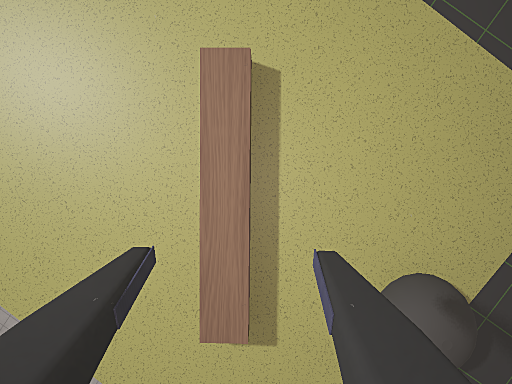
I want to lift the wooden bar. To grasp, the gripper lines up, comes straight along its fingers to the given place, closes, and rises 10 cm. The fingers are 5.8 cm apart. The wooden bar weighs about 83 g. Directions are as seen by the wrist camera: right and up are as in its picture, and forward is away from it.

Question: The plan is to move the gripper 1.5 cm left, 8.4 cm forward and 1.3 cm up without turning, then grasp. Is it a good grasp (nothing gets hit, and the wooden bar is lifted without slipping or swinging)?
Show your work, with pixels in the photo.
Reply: Open fingertips: [174, 207] and [265, 209]
Their height above the table: 2.7 cm
Way in: clear.
Between the pads: nothing. They close 0.3 cm short of it.
Answer: No.

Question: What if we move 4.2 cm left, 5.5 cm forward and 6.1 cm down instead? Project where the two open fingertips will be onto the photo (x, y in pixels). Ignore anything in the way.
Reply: [110, 345] and [216, 348]
